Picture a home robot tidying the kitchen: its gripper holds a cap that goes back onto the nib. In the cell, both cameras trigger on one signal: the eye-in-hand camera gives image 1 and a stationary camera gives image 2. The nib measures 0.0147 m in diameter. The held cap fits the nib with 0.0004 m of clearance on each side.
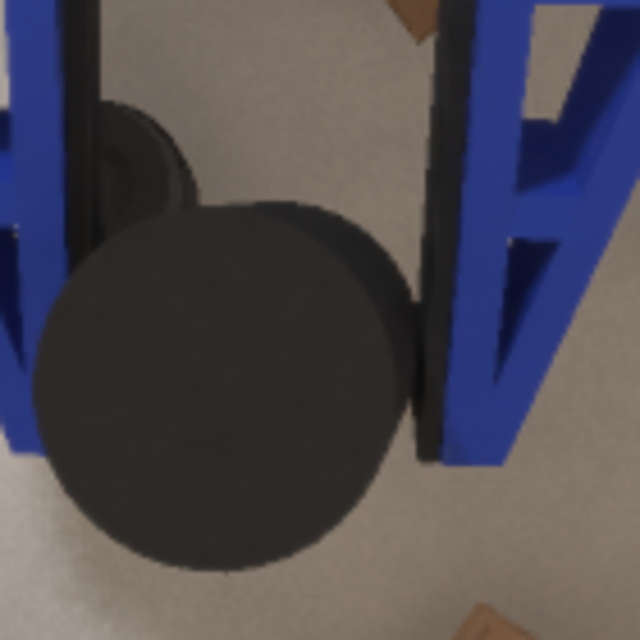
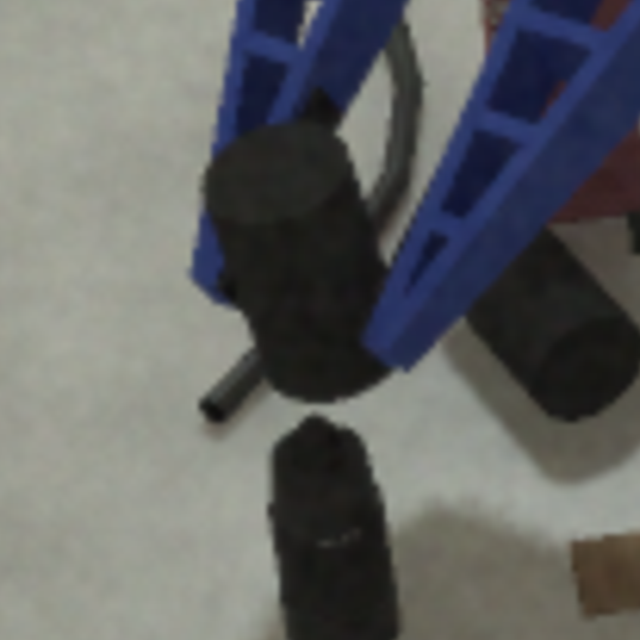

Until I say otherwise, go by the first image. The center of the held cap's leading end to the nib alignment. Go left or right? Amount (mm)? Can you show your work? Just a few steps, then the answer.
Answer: Leading end at (278, 344), nib at (84, 178)
Gap along the axis ≈ 30.4 mm
Pushed straight on, it lands at (275, 342)
Its miss has a component of 190.7 px right
Scale that way ≈ 12.41 px/mm
Offset = 190.7 / 12.41 = 15.4 mm
Answer: left, 15.4 mm

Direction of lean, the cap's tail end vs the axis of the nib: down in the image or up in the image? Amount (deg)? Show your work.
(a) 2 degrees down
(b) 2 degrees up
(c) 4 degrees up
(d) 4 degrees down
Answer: Leading end at (278, 344)
30 mm back along its center line: (214, 390)
If it were straight, that would be at (284, 347)
The difference has a component of 42.4 px down in the image
At about 19.44 px/mm, that's 42.4 / 19.44 = 2.2 mm
Its tail end leans asin(2.2 / 30) = 4° that way, so its leading end points up in the image
Answer: d

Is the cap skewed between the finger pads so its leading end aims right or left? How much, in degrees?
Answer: right, 7 degrees

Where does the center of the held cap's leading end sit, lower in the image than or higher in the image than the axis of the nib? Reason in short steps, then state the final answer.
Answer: Leading end at (278, 344), nib at (84, 178)
Gap along the axis ≈ 30.4 mm
Pushed straight on, it lands at (275, 342)
Its miss has a component of 163.9 px down in the image
Scale that way ≈ 12.46 px/mm
Offset = 163.9 / 12.46 = 13.2 mm
Answer: lower
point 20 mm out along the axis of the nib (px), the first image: (60, 157)
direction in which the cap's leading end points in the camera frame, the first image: [0.13, -0.13, 0.98]
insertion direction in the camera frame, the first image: [0.01, -0.06, 1.00]
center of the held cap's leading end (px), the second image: (336, 353)
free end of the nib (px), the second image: (313, 425)
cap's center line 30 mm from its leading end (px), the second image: (276, 177)
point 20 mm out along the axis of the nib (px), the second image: (297, 315)
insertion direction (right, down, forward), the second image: [0.07, 0.73, 0.68]
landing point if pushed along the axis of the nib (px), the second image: (359, 522)

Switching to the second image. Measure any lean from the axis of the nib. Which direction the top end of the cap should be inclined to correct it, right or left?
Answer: It should be inclined to the right.

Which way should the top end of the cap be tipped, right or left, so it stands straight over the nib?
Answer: It should be tipped right.
